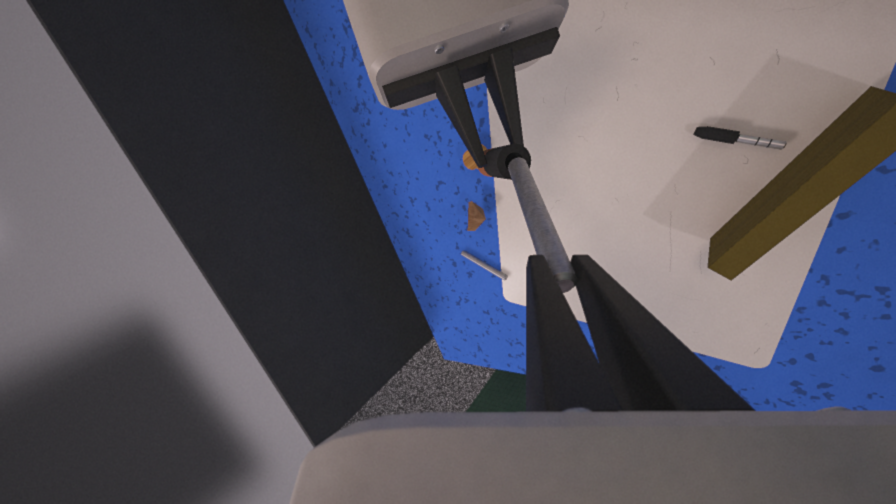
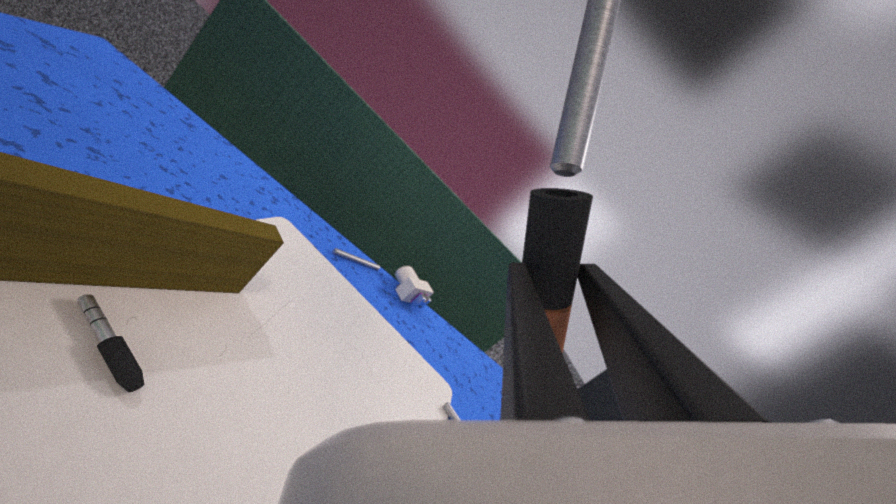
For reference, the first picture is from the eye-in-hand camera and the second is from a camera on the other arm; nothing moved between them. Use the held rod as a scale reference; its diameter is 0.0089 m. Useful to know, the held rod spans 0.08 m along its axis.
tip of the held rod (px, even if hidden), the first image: x=517, y=165
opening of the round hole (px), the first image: x=514, y=162
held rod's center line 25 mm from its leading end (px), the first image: x=527, y=191
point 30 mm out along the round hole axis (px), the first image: x=536, y=161
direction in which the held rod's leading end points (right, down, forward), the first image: [0.00, -0.66, 0.75]
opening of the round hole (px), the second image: x=560, y=193
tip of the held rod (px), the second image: x=564, y=173
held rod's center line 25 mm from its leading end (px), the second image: x=583, y=88
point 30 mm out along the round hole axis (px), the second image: x=579, y=74
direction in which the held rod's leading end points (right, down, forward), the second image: [-0.22, 0.97, -0.01]
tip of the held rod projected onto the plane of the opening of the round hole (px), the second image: x=561, y=192
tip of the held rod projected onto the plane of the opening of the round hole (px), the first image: x=513, y=165
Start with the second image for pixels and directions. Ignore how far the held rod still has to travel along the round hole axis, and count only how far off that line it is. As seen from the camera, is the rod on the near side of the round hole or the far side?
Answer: far
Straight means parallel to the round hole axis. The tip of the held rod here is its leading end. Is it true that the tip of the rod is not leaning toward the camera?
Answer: No
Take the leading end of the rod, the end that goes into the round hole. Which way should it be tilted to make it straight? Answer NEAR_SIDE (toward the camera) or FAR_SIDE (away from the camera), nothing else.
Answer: FAR_SIDE
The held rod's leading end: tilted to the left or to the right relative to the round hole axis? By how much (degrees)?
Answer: 4° left
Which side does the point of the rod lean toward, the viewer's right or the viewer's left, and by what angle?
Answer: The viewer's left, 4°
